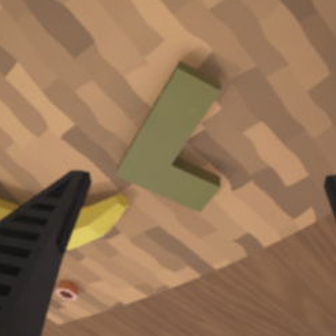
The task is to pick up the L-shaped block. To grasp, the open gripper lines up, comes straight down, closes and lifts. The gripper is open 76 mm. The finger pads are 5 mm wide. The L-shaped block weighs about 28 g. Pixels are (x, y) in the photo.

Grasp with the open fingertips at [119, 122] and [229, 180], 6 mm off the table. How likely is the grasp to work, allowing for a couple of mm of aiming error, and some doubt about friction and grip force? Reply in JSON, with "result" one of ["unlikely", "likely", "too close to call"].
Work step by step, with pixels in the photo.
Way in: clear.
The fingers overlap it by 5 mm from their tips.
Width at the pads: 25 mm
Once gripped, the pads press on it head-on.
Weight: about 28 g
Center of mass: [171, 148], 10 mm horizontally from the middle of where it's gripped
The pads can hold that.
Answer: {"result": "likely"}
